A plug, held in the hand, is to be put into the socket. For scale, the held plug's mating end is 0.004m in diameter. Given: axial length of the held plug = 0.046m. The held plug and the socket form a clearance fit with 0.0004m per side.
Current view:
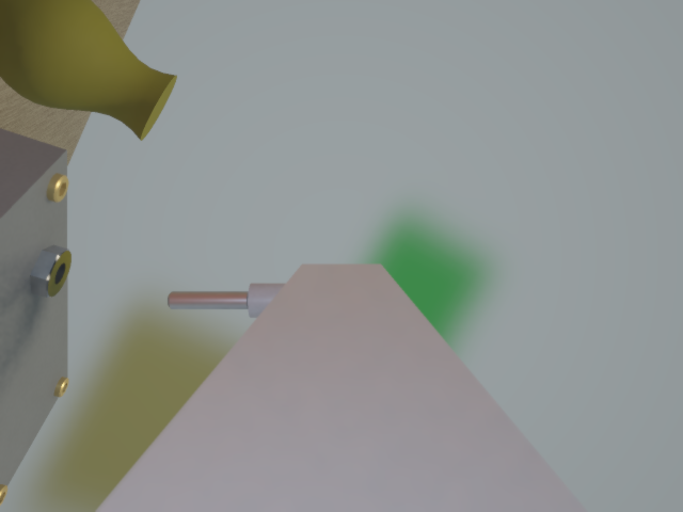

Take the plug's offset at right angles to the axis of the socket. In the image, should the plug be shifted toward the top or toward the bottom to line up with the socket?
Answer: Toward the bottom
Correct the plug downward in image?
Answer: Yes
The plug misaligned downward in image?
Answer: No
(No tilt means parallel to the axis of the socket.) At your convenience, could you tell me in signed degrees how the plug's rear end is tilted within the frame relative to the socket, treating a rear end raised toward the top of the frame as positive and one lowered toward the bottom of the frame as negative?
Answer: +16°
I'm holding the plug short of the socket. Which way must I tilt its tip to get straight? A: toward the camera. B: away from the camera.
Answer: A
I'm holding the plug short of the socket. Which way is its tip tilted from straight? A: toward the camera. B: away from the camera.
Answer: B
